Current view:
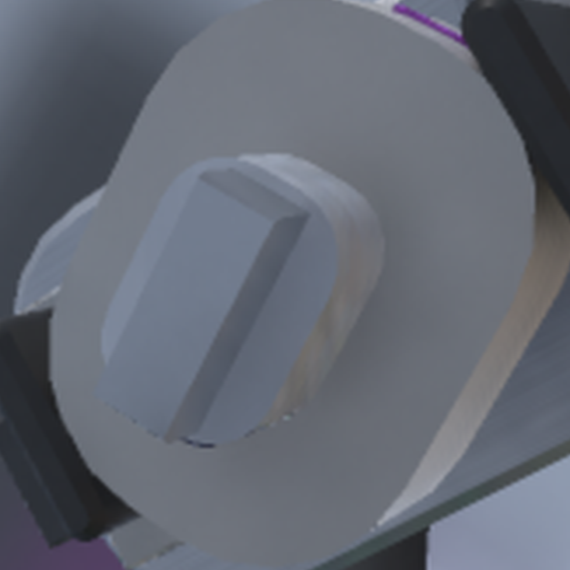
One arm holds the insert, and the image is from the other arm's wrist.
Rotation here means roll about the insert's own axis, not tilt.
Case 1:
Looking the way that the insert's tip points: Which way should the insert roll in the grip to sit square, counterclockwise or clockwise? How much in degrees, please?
counterclockwise, 31°

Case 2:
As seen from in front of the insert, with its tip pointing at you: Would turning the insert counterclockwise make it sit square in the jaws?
no

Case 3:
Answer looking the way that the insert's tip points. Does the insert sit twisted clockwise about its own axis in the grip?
yes
